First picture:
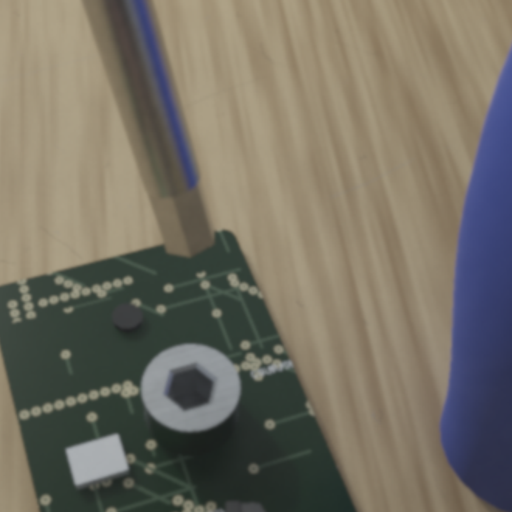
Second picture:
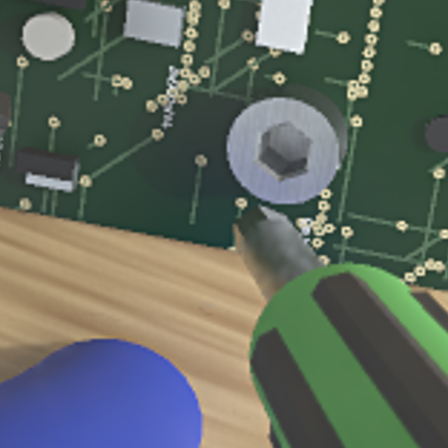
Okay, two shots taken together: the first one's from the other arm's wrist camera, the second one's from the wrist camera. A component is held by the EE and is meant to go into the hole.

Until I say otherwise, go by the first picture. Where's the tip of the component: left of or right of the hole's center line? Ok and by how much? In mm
Right, 0.5 mm
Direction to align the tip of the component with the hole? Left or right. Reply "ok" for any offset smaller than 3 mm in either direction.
ok
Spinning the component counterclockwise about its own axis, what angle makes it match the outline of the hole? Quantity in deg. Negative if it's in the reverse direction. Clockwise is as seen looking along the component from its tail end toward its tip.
-14
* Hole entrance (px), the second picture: [283, 151]
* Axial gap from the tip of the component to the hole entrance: 33.8 mm
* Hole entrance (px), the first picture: [190, 386]
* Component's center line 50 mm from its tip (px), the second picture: [331, 334]
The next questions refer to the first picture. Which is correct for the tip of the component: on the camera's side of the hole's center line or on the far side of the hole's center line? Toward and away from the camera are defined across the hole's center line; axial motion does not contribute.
Far side
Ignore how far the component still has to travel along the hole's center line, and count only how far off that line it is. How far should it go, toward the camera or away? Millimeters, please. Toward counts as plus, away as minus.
+3.5 mm
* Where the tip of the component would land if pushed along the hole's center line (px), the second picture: [303, 165]
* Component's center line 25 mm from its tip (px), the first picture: [138, 69]
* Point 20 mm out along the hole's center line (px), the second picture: [257, 187]
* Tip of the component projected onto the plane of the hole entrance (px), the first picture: [193, 368]
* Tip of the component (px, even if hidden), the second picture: [260, 232]
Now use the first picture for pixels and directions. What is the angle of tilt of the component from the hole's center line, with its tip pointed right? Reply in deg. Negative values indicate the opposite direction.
13
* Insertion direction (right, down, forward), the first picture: [-0.02, 0.51, 0.86]
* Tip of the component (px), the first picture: [191, 242]
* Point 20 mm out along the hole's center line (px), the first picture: [189, 320]
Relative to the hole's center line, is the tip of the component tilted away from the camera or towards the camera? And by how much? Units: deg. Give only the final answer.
Towards, 14 degrees
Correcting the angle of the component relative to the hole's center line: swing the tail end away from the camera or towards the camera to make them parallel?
Towards
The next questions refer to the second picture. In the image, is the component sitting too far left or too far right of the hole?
Right
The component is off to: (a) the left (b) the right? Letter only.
b
